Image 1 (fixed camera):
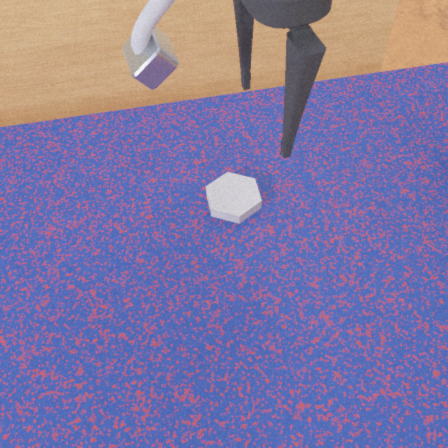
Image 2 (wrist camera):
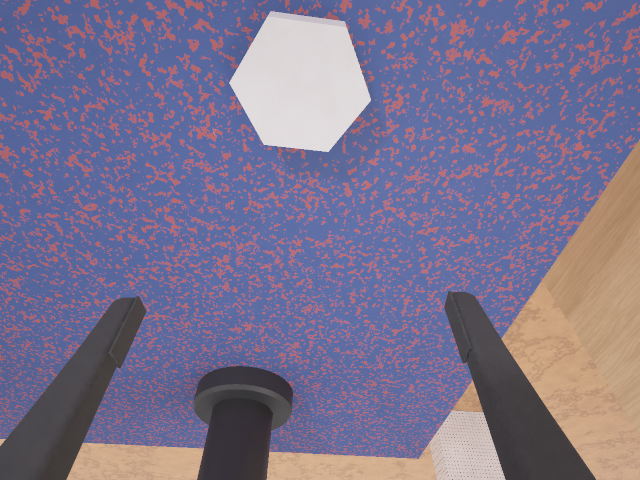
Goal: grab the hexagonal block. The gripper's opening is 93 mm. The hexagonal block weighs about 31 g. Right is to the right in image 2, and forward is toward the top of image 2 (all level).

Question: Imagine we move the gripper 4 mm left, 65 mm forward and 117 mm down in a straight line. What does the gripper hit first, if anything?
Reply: The table
